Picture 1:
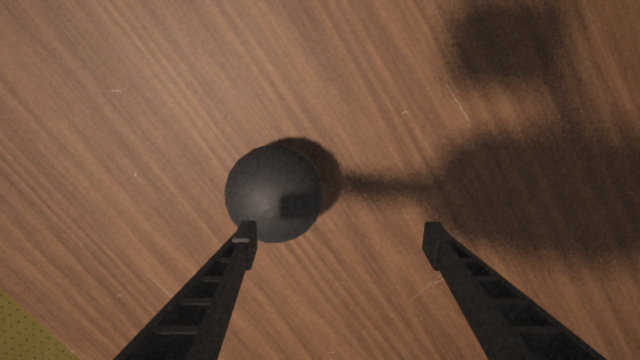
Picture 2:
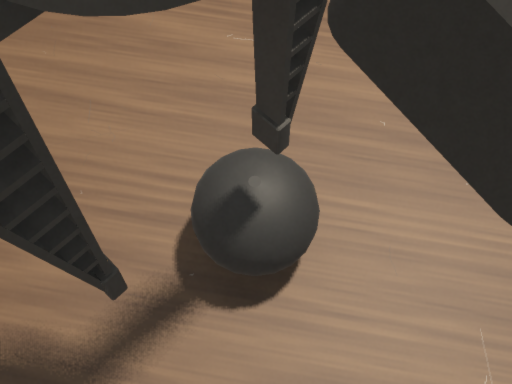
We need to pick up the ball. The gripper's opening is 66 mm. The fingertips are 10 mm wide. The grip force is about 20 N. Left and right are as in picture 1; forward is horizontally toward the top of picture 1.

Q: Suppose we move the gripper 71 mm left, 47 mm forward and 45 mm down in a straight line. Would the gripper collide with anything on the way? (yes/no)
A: no
